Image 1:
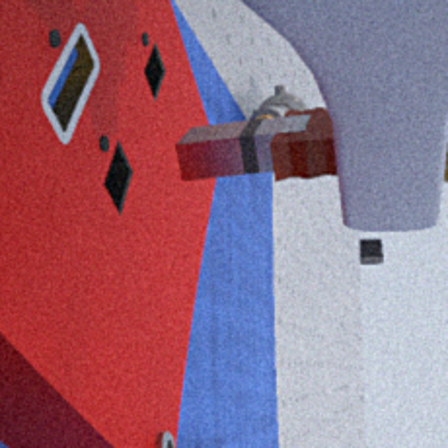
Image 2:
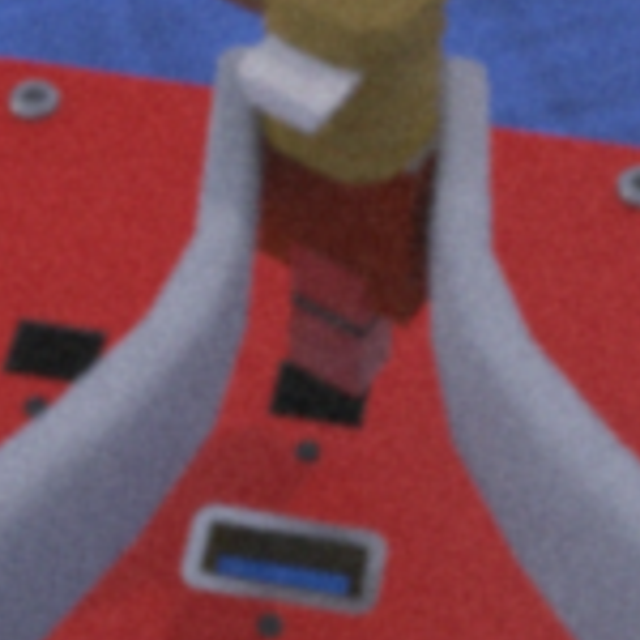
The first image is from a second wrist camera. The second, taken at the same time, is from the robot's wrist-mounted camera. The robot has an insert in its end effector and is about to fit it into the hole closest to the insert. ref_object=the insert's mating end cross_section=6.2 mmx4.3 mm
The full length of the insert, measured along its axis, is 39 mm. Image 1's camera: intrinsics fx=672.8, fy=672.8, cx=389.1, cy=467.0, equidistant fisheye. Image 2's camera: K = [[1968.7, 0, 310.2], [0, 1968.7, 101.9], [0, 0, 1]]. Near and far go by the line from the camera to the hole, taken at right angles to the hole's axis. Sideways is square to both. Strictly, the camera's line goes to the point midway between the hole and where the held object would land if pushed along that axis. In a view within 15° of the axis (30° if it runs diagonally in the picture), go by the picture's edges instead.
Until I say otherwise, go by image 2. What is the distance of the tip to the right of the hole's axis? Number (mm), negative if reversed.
1
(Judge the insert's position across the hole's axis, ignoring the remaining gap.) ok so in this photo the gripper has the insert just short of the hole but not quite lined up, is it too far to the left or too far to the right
too far to the right
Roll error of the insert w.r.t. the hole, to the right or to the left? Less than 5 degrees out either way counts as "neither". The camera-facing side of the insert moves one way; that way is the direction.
Left
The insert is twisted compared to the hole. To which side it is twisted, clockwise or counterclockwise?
Clockwise
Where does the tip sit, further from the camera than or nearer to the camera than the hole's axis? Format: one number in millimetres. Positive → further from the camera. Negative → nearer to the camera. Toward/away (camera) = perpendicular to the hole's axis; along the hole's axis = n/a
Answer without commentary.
-4
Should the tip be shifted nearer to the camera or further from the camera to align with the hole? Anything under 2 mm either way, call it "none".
Further
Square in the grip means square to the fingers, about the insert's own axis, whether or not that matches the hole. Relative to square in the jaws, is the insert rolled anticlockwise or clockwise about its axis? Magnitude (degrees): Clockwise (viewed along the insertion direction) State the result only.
30.8 degrees clockwise
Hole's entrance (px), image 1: (119, 177)
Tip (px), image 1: (185, 153)
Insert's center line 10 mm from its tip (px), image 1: (274, 143)
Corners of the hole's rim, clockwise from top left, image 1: (118, 142), (132, 171), (120, 213), (104, 184)
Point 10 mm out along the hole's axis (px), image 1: (198, 166)
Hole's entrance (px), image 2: (320, 393)
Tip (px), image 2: (339, 360)
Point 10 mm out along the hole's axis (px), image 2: (323, 315)
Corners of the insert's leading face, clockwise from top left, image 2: (320, 322), (390, 360), (358, 399), (288, 360)
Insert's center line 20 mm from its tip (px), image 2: (348, 181)
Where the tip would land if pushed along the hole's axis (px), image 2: (335, 436)
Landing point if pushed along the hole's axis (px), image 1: (104, 166)
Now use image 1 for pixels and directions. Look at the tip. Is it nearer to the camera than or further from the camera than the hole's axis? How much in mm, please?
4 mm nearer
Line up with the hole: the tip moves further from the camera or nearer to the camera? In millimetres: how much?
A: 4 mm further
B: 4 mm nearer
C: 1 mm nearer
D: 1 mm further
A
